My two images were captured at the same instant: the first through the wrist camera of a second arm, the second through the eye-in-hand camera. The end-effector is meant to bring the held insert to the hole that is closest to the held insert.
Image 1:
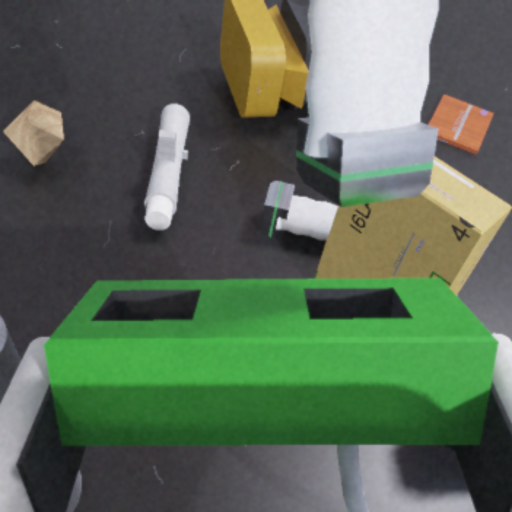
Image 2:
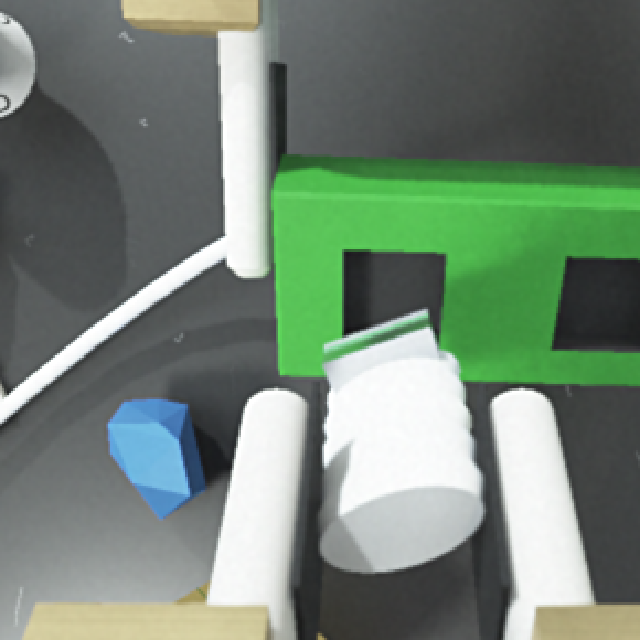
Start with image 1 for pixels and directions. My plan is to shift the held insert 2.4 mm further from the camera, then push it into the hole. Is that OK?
No. That move goes the wrong way. Tilt the held insert's back end 8 deg further from the camera, pivoting on its leading end. Twist it 21 deg clockwise, as seen from its back end. Move the held insert 2.4 mm nearer to the camera. Then push it straight in.
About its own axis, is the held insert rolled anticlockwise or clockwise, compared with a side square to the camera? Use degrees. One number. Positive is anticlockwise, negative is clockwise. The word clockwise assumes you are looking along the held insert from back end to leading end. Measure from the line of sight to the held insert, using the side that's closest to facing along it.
30
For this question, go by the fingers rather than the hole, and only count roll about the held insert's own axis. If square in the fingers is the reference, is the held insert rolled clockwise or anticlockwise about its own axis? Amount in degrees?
19 deg anticlockwise
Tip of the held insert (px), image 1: (359, 189)
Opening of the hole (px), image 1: (354, 302)
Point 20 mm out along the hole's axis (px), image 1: (364, 159)
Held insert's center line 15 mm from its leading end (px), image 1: (369, 69)
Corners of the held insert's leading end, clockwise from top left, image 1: (304, 183), (375, 173), (419, 195), (341, 207)
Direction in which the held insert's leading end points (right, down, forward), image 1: [0.02, 0.81, 0.58]
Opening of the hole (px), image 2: (392, 299)
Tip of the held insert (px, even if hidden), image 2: (392, 370)
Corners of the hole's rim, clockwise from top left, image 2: (342, 249), (447, 252), (439, 347), (341, 344)
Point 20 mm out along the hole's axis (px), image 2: (393, 369)
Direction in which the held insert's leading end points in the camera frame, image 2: [-0.01, -0.51, 0.86]
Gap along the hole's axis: 15.8 mm
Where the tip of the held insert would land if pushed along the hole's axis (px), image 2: (391, 315)
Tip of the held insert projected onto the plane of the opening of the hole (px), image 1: (352, 297)
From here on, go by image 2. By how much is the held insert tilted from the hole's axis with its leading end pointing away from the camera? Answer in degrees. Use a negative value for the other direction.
8
